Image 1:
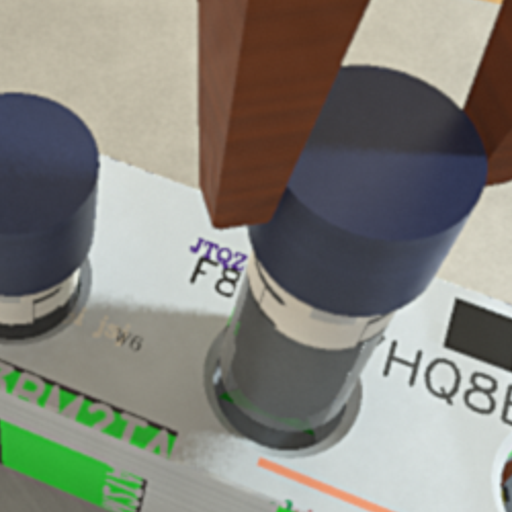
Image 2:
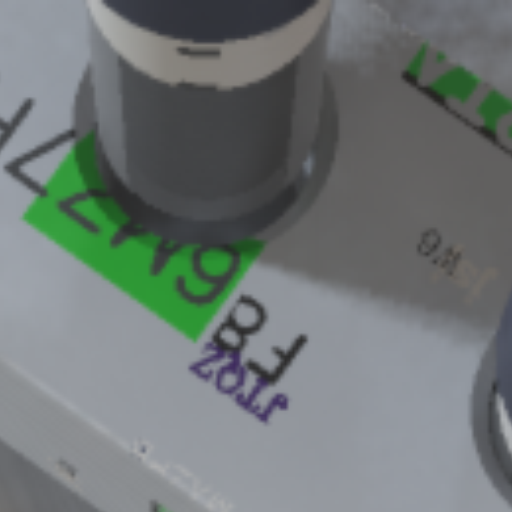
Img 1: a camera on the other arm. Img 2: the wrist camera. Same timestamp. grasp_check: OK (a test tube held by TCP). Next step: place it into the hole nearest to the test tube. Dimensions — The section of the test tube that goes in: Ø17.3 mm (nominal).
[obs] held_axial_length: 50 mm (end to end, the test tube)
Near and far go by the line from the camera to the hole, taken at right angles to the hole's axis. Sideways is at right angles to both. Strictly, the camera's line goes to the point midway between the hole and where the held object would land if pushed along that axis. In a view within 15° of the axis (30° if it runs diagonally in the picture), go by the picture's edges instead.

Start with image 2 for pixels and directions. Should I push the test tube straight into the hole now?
Yes. It's lined up and straight, so guide it straight in.
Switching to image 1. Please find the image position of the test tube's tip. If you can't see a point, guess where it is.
[284, 371]
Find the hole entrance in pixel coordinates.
[282, 381]
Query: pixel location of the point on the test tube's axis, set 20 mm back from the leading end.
[315, 297]
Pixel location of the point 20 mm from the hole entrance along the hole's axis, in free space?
[312, 310]
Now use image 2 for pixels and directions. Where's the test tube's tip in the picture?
[207, 115]
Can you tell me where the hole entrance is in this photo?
[204, 126]
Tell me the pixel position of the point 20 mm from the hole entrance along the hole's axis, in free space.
[206, 8]
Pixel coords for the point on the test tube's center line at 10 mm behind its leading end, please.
[208, 58]
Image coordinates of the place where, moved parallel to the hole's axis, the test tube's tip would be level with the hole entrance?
[207, 130]
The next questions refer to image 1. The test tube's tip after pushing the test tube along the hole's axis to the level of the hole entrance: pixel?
[280, 379]
